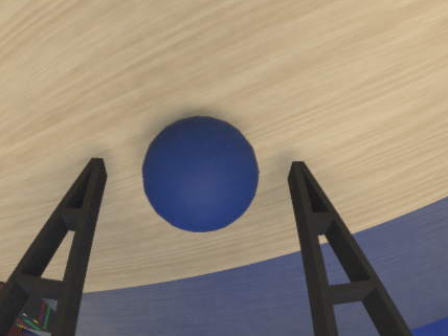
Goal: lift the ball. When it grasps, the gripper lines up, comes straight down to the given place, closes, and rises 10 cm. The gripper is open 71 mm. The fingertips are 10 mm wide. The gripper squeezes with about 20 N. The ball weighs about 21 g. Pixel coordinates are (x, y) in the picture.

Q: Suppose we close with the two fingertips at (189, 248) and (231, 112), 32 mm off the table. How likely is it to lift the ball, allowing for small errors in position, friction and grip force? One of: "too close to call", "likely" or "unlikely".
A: too close to call
